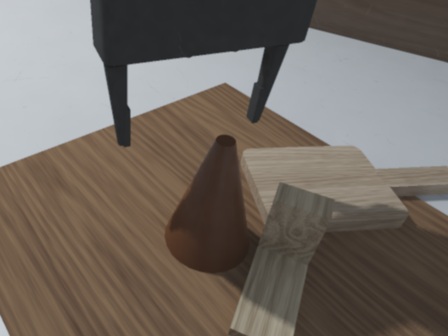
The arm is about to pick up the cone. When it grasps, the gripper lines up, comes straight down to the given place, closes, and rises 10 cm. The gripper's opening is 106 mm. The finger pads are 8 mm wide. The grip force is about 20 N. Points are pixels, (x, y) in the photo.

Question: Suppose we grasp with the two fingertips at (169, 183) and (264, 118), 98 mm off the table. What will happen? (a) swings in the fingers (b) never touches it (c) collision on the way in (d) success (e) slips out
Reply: d
